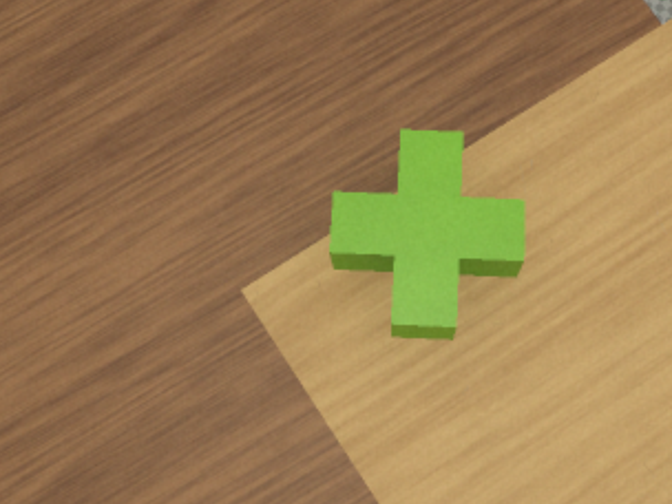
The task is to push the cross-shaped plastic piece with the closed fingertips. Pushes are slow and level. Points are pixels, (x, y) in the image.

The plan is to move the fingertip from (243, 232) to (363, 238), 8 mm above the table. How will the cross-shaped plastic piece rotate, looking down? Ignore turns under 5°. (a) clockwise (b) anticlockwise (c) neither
c
